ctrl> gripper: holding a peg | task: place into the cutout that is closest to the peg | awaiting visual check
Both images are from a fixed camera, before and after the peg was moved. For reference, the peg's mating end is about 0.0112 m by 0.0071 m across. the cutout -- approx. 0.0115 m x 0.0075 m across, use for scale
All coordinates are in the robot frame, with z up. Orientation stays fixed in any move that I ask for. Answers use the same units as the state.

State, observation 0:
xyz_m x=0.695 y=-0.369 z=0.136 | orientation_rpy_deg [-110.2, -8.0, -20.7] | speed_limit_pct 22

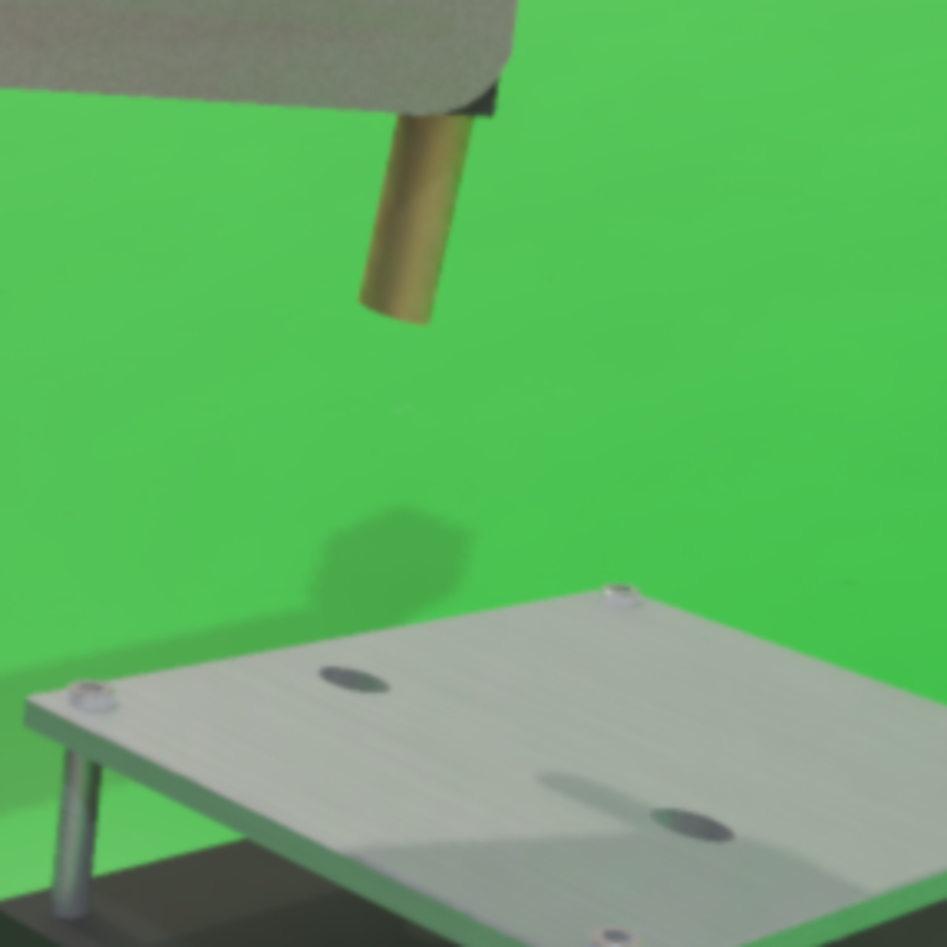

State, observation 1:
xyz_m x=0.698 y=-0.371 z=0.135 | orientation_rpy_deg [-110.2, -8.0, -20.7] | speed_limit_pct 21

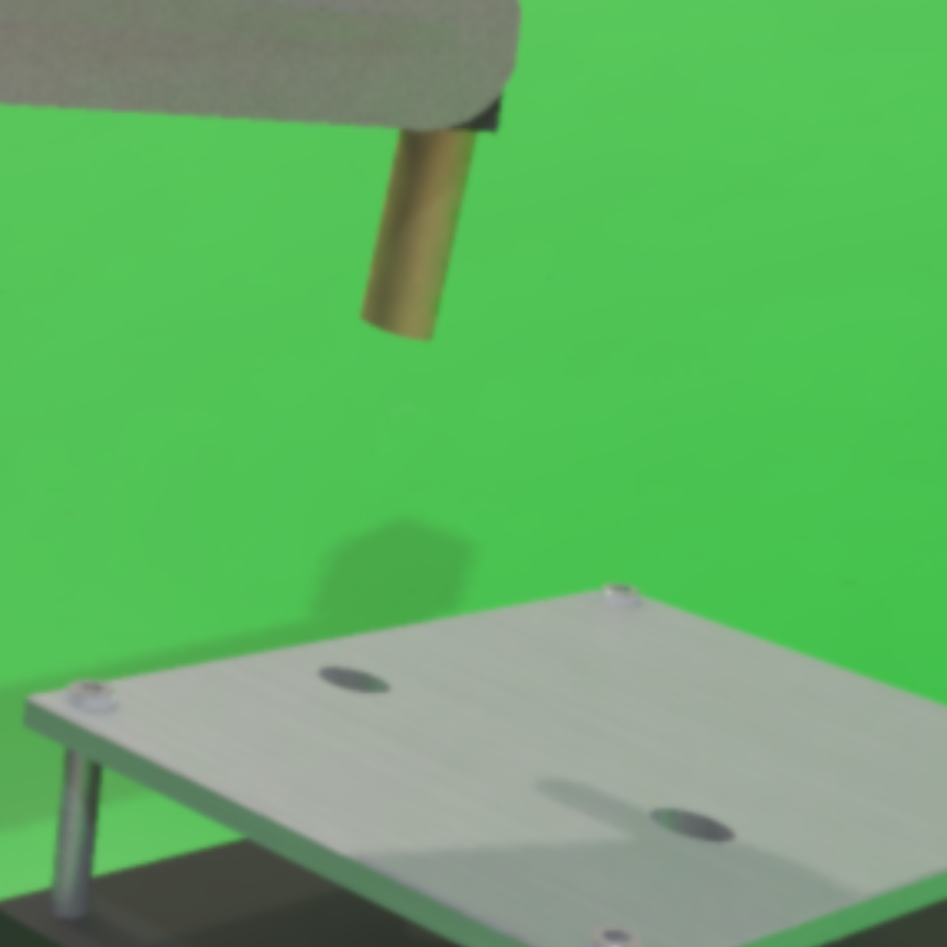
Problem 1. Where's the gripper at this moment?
x=0.698 y=-0.371 z=0.135
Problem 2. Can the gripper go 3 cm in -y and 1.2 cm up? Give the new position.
x=0.698 y=-0.401 z=0.147
